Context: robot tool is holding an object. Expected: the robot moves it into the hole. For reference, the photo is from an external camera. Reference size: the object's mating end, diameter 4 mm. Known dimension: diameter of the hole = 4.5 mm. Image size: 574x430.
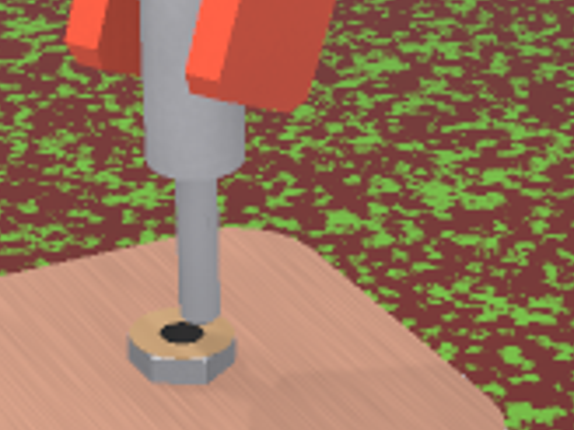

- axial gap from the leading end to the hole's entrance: 2 mm
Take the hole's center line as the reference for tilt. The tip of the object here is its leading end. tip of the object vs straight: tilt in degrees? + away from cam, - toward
+3°
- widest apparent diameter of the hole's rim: 45 px
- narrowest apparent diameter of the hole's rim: 22 px
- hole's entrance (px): [181, 333]
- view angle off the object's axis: 58°
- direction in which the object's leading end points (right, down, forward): [0.02, 0.82, 0.57]
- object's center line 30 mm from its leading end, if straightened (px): [203, 32]
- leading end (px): [200, 317]
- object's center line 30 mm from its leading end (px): [192, 40]
